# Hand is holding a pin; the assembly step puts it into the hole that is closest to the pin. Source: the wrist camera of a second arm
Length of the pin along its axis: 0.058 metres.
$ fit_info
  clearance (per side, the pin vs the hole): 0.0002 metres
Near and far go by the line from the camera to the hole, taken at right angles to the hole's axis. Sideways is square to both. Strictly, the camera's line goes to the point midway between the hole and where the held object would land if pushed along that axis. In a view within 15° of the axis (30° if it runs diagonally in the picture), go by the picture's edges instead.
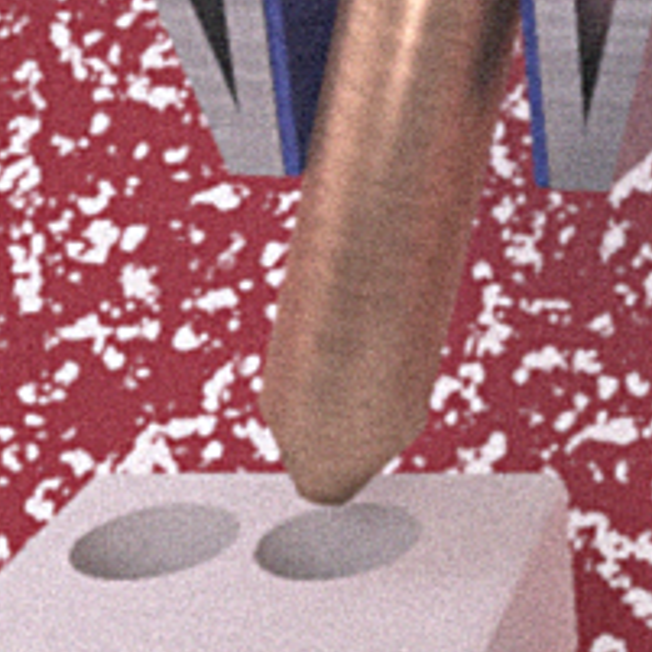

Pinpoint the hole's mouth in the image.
(338, 540)
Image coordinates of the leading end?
(325, 489)
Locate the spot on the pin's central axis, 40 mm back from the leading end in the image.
(418, 69)
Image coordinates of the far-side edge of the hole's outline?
(334, 505)
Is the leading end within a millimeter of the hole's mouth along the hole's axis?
no
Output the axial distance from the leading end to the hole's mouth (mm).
5.9 mm
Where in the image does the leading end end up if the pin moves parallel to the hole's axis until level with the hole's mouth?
(332, 550)
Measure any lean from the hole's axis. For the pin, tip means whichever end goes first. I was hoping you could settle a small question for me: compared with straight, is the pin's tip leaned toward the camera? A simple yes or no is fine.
No
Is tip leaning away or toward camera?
away
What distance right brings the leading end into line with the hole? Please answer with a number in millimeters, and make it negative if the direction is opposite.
+0.6
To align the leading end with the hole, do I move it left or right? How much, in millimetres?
right, 0.6 mm
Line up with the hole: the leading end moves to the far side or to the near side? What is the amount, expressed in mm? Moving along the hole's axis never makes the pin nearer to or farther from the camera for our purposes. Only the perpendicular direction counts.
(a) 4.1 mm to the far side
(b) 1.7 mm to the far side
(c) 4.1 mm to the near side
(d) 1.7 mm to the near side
b
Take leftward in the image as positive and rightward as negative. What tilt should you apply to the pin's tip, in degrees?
-15°
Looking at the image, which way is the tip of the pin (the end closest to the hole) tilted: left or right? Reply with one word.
left
